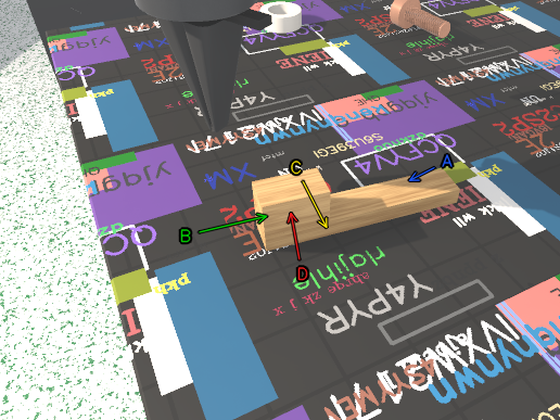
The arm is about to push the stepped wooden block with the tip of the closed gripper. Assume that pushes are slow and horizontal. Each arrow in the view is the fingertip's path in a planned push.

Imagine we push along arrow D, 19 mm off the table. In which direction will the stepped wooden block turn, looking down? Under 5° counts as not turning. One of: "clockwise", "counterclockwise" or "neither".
clockwise

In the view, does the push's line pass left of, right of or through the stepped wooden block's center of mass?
Left of it

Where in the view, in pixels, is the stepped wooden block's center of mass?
(335, 205)

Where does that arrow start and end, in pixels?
From (299, 259) to (291, 213)
